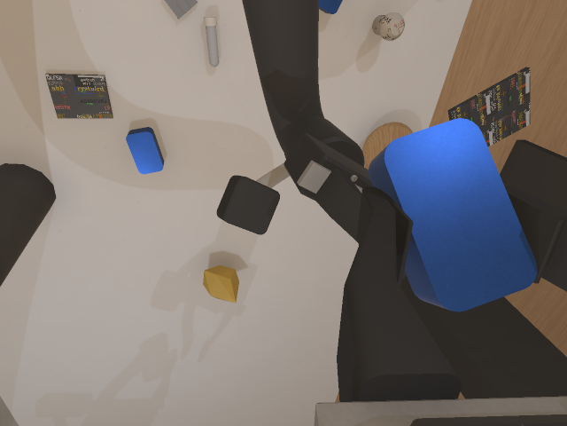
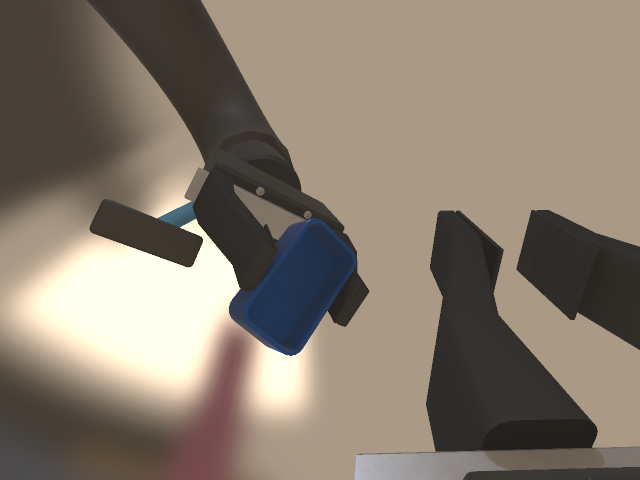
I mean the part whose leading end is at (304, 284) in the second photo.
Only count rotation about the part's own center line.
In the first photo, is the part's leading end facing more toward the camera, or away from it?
Away

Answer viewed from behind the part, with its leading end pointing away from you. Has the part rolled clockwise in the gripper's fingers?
No
